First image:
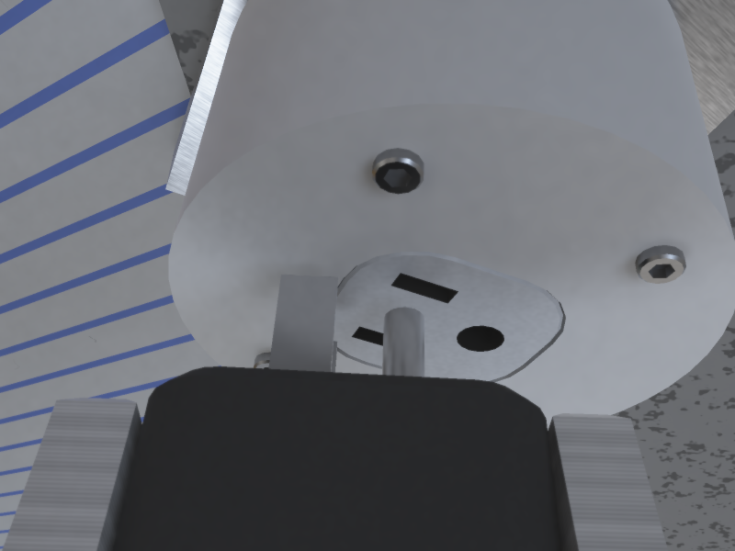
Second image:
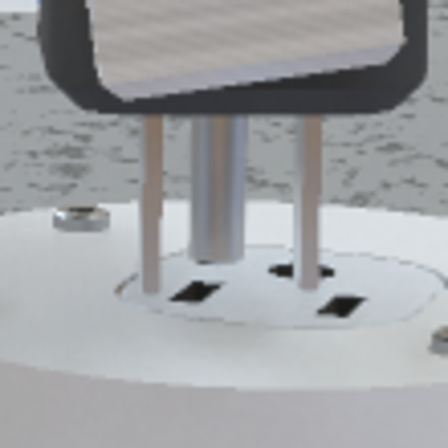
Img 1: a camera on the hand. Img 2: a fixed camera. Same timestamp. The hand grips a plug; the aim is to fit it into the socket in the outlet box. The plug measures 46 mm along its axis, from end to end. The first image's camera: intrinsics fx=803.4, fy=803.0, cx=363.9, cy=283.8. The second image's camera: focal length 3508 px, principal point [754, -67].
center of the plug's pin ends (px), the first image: [354, 313]
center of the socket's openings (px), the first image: [439, 326]
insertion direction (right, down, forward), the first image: [0.08, -0.80, 0.60]
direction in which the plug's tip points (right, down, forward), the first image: [0.04, -0.79, 0.62]
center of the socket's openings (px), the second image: [284, 285]
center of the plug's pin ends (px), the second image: [222, 275]
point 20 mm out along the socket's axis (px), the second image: [295, 58]
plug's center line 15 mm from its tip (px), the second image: [225, 96]
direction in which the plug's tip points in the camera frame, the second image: [-0.03, 0.99, 0.10]
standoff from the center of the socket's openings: 3.4 mm
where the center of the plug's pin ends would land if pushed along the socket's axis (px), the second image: [220, 315]
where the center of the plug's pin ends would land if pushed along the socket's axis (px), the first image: [357, 289]
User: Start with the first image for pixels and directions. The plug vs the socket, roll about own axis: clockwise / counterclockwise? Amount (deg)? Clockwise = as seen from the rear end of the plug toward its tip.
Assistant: counterclockwise, 20.6°
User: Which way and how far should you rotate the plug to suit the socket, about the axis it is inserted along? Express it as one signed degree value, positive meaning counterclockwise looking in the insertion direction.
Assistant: -20.6°
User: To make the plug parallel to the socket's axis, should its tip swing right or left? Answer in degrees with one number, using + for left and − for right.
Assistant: -2.2
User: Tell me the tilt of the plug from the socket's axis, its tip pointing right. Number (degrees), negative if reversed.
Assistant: -2.2
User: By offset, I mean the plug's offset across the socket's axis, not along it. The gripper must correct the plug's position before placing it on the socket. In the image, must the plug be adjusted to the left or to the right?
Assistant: To the right
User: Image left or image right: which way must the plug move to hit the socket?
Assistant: Image right
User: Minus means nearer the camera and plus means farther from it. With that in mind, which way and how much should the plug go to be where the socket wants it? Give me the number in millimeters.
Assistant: +6.6 mm
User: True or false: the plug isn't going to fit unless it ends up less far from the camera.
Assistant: False
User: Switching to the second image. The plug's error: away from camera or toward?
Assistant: Toward the camera.
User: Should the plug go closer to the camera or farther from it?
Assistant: Farther
